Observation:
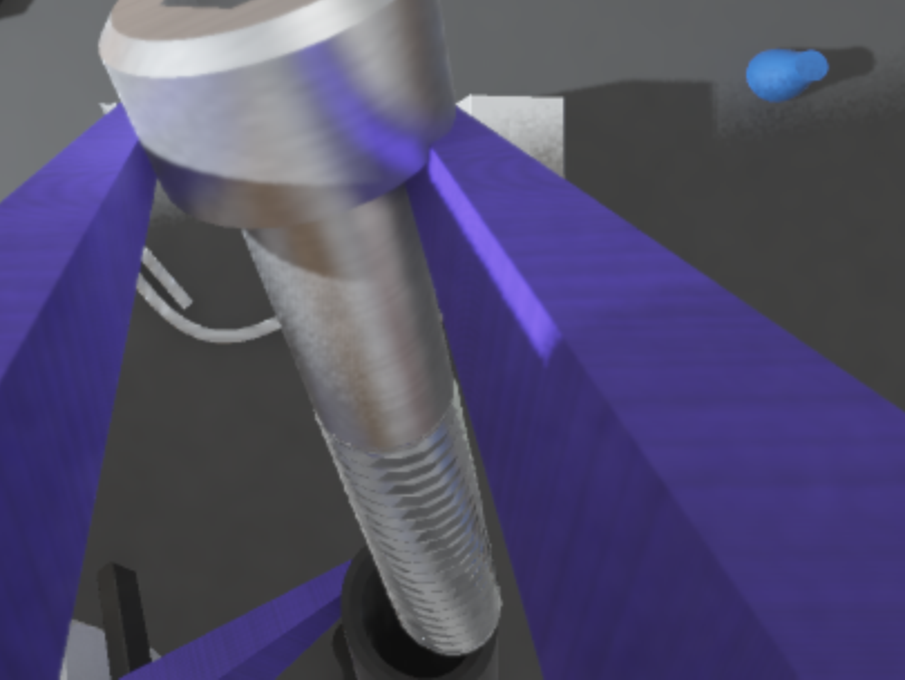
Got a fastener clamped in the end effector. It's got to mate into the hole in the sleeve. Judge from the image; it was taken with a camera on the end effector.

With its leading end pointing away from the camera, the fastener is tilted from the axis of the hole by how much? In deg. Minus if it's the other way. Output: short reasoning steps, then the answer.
If it were straight, the fastener would be seen about 24° from end-on
It's seen about 23° from end-on
Its back end leans 24 - 23 = 1° towards the camera, so its leading end points away from the camera
Final answer: 1
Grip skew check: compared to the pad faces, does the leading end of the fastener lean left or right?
Right
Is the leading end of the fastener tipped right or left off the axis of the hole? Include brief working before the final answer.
Leading end at [445, 595]
50 mm back along its center line: [398, 440]
If it were straight, that would be at [428, 428]
The difference has a component of 32.1 px left
At about 6.94 px/mm, that's 32.1 / 6.94 = 4.6 mm
Its back end leans asin(4.6 / 50) = 5° that way, so its leading end points right
Final answer: Right
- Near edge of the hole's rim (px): [423, 673]
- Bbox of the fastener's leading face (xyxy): [397, 543, 497, 653]
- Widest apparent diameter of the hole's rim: 130 px
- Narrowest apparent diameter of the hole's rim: 111 px
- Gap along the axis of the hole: 4.4 mm
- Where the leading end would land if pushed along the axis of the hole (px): [447, 606]
